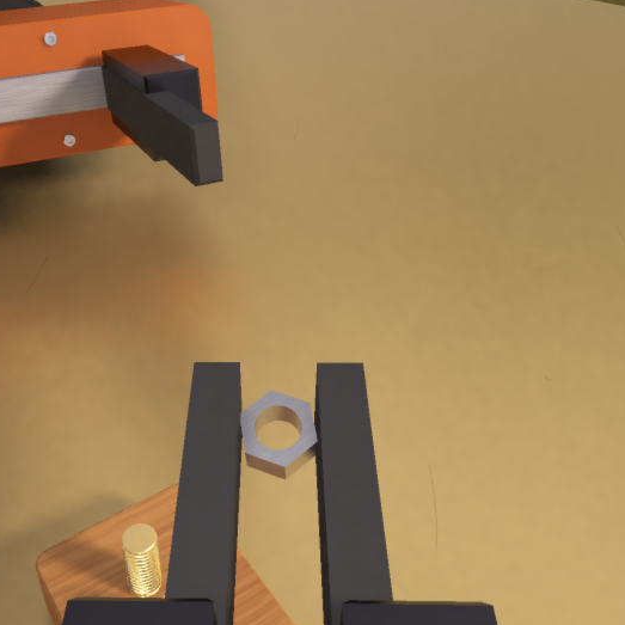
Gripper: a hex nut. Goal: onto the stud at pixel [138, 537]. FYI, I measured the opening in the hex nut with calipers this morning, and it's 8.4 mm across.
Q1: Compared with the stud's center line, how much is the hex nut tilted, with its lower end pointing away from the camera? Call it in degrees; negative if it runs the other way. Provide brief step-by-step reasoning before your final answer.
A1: If it were straight, the hex nut would be seen about 41° from end-on
It's seen about 22° from end-on
Its top leans 41 - 22 = 19° toward the camera, so its lower end points away from the camera
Answer: 19
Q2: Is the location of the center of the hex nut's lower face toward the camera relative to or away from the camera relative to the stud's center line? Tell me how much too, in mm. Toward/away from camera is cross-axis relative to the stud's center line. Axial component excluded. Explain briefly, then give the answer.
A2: Lower end at [278, 441], stud at [138, 537]
Gap along the axis ≈ 37.3 mm
Pushed straight on, it lands at [272, 557]
Its miss has a component of 29.1 px toward the camera
Scale that way ≈ 4.03 px/mm
Offset = 29.1 / 4.03 = 7.2 mm
Answer: Toward, 7.2 mm
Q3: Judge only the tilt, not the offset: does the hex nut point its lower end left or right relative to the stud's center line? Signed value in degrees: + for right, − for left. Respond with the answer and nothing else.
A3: 5
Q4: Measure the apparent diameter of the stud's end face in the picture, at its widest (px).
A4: 36 px
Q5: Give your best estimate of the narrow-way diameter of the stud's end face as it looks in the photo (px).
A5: 29 px
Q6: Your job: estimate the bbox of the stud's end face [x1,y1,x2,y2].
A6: [121, 522, 156, 553]
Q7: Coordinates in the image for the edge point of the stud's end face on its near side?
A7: [138, 553]
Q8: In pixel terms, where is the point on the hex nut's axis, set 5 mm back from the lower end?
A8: [278, 431]
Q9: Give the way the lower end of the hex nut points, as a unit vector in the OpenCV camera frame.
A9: [0.05, 0.53, 0.84]
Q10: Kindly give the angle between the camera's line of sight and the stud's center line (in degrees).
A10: 35°
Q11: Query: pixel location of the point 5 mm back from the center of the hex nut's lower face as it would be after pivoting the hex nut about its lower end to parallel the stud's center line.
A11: [279, 423]
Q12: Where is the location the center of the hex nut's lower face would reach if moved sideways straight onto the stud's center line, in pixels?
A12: [123, 421]
